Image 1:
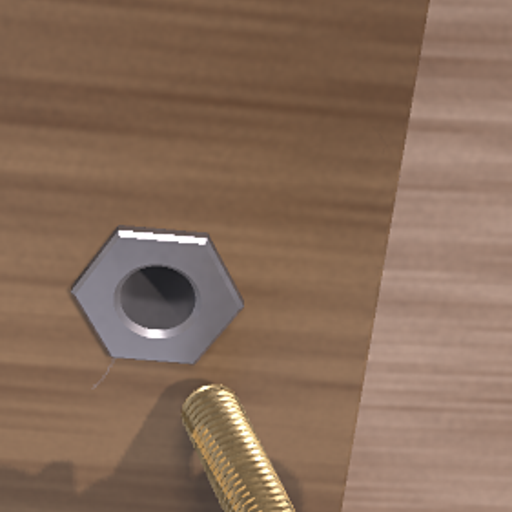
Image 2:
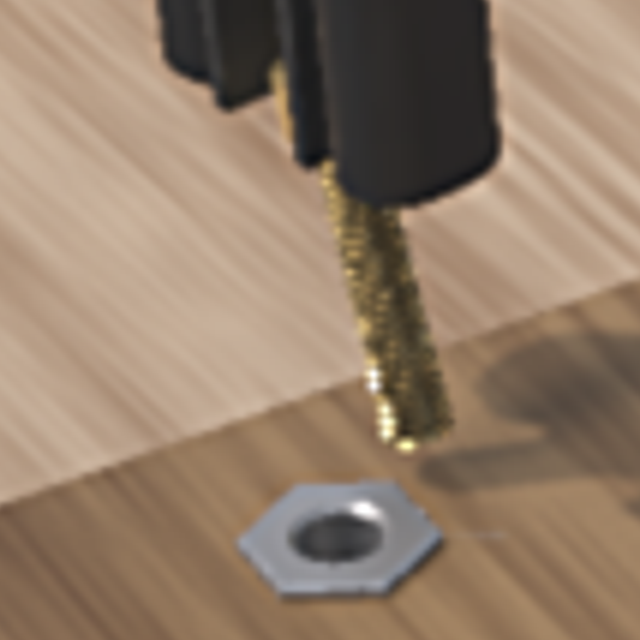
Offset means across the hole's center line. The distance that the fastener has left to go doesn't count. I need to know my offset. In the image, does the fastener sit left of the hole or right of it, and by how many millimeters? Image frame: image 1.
Right of it, 6 mm
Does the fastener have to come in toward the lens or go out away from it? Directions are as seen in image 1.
in
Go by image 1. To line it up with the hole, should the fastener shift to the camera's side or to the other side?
the camera's side
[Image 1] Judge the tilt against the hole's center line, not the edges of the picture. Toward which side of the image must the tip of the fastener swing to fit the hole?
Right
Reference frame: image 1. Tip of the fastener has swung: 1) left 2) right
1
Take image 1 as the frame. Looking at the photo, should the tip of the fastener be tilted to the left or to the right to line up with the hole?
To the right.
